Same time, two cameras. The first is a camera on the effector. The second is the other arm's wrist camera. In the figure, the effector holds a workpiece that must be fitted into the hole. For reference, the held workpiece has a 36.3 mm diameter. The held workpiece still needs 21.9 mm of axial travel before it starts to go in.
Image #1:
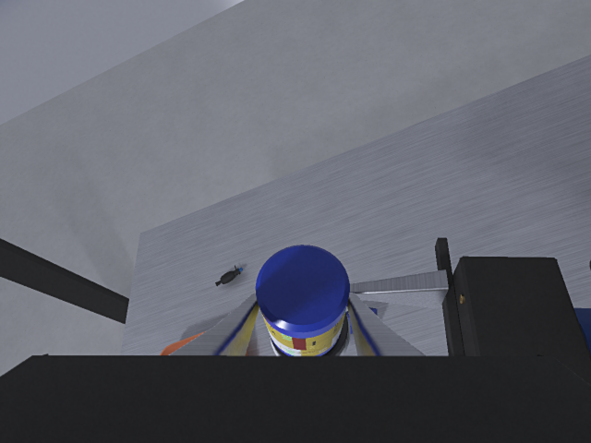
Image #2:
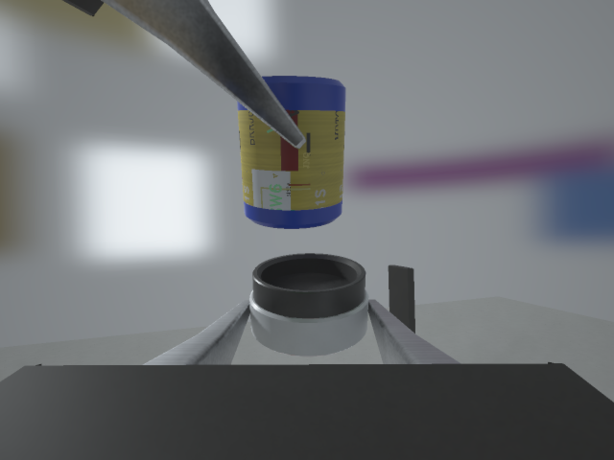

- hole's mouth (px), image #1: (308, 324)
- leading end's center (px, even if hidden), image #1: (305, 322)
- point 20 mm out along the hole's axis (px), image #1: (304, 312)
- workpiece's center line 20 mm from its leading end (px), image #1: (304, 307)
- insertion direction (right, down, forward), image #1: [0.10, 0.56, 0.82]
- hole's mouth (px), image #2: (309, 269)
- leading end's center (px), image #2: (293, 215)
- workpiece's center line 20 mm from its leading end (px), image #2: (292, 162)
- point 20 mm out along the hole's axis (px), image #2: (308, 220)
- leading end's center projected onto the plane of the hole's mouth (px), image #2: (294, 270)
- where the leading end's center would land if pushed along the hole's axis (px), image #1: (309, 334)
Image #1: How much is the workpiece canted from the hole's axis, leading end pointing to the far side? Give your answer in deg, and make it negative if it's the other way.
1
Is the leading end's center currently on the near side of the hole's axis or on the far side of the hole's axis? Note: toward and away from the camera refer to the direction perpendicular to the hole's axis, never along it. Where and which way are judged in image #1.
near side
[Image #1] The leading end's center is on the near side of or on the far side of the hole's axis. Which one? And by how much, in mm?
5.7 mm to the near side
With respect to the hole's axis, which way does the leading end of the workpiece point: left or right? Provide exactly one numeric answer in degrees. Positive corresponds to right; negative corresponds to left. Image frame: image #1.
-4
